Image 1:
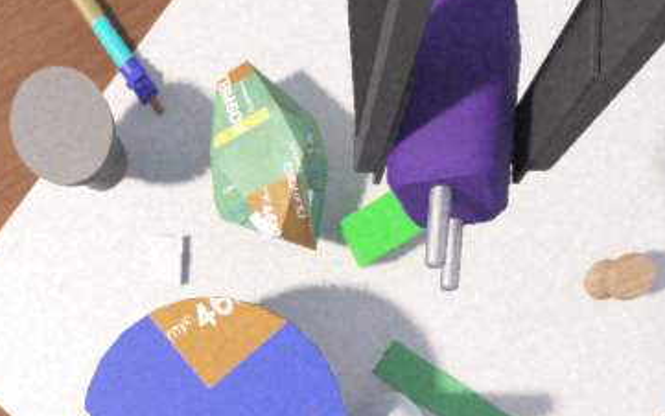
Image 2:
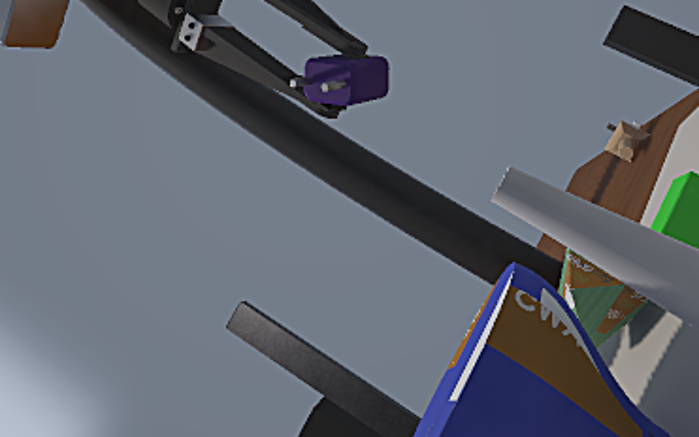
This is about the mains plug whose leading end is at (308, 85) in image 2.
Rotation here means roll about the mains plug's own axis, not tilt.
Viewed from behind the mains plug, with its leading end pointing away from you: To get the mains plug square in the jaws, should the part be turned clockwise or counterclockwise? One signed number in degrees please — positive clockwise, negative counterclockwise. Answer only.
-23

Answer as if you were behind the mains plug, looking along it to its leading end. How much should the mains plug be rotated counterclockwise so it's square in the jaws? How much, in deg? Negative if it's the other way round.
23

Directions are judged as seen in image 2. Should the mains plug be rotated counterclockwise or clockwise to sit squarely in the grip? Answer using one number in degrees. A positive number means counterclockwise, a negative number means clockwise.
-23

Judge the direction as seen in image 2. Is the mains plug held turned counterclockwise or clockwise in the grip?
Counterclockwise

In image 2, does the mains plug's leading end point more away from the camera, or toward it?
Toward
